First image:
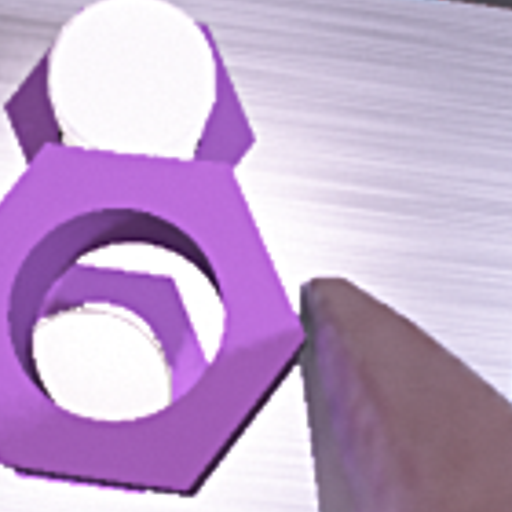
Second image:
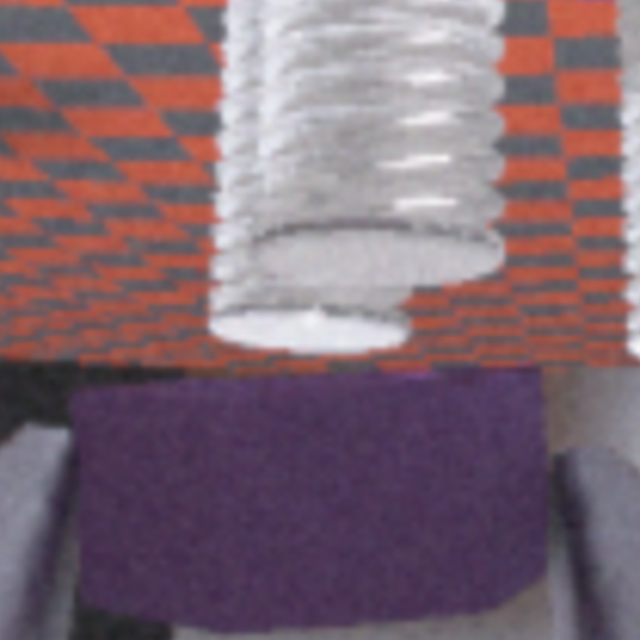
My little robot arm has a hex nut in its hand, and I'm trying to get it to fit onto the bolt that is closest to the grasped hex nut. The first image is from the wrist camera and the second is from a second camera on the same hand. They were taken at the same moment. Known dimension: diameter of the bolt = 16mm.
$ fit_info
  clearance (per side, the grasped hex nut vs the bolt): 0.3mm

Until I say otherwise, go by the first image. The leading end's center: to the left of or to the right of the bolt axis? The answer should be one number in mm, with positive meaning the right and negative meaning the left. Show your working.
Leading end at (129, 339), bolt at (87, 393)
Gap along the axis ≈ 6.7 mm
Pushed straight on, it lands at (129, 338)
Its miss has a component of 41.9 px to the right
Scale that way ≈ 11.06 px/mm
Offset = 41.9 / 11.06 = 3.8 mm
Answer: 3.8

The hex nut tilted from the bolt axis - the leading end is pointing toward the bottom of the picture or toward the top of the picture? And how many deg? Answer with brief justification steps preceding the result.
Leading end at (129, 339)
10 mm back along its center line: (118, 320)
If it were straight, that would be at (130, 341)
The difference has a component of 21.3 px toward the top of the picture
At about 12.6 px/mm, that's 21.3 / 12.6 = 1.7 mm
Its back end leans asin(1.7 / 10) = 10° that way, so its leading end points toward the bottom of the picture
Answer: down, 10 degrees

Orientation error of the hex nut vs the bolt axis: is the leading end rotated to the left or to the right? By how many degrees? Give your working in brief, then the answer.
Leading end at (129, 339)
10 mm back along its center line: (118, 320)
If it were straight, that would be at (130, 341)
The difference has a component of 11.5 px to the left
At about 12.65 px/mm, that's 11.5 / 12.65 = 0.9 mm
Its back end leans asin(0.9 / 10) = 5° that way, so its leading end points to the right
Answer: right, 5 degrees

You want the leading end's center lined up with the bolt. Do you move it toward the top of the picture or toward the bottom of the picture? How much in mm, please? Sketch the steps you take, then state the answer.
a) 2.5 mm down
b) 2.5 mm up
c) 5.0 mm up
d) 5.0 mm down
Leading end at (129, 339), bolt at (87, 393)
Gap along the axis ≈ 6.7 mm
Pushed straight on, it lands at (129, 338)
Its miss has a component of 55.3 px toward the top of the picture
Scale that way ≈ 11.0 px/mm
Offset = 55.3 / 11.0 = 5.0 mm
Answer: d
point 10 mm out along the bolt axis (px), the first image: (84, 400)
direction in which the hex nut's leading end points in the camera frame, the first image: [0.12, 0.30, 0.95]
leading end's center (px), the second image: (310, 381)
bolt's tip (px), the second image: (377, 264)
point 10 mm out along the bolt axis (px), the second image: (373, 426)
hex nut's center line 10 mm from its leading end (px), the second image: (320, 537)
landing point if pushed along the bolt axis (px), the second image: (314, 278)

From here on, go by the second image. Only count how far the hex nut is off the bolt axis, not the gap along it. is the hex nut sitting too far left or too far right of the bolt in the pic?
too far left

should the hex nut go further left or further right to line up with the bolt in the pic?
further right
